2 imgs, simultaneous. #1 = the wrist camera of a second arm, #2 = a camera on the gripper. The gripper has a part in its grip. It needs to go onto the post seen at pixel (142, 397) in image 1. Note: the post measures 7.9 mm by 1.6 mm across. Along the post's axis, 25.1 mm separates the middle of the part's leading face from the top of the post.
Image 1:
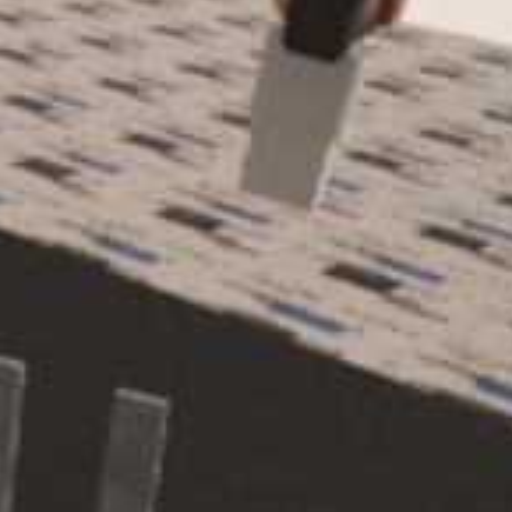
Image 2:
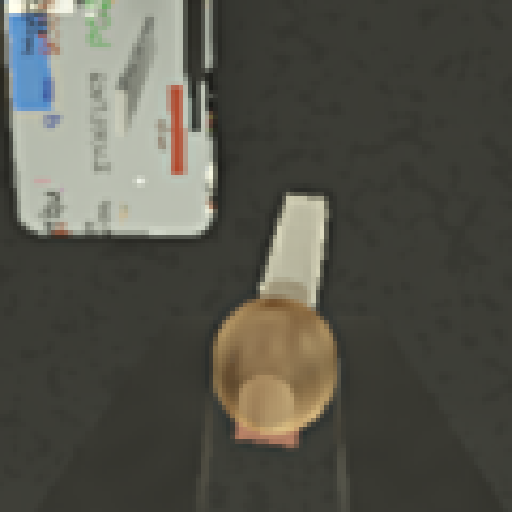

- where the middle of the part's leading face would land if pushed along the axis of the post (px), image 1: [250, 345]
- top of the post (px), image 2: [120, 113]

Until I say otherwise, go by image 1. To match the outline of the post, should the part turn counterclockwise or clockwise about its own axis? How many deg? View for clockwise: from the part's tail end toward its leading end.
counterclockwise, 4°

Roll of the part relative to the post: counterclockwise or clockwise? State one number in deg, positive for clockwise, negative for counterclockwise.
4

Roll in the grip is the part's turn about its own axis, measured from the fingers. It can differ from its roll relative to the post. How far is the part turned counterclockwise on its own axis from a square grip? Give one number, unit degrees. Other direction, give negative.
-4

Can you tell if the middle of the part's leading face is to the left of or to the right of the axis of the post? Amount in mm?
right, 15 mm

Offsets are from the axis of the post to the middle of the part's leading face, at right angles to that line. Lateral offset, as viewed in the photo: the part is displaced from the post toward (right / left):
Right
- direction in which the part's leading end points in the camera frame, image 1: [-0.13, 0.81, 0.57]
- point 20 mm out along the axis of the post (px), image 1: [162, 268]

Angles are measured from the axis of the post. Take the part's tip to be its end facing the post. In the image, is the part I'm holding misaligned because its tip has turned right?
No

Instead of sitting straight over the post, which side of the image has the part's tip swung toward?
Left
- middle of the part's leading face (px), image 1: [279, 195]

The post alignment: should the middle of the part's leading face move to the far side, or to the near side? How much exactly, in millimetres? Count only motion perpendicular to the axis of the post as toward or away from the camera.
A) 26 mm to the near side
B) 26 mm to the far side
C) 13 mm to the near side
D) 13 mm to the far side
A
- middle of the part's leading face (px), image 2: [303, 234]
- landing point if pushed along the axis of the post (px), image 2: [300, 169]
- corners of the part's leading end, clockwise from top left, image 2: [286, 193], [327, 198], [319, 273], [279, 268]
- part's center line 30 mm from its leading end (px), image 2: [276, 357]

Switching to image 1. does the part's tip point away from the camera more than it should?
yes
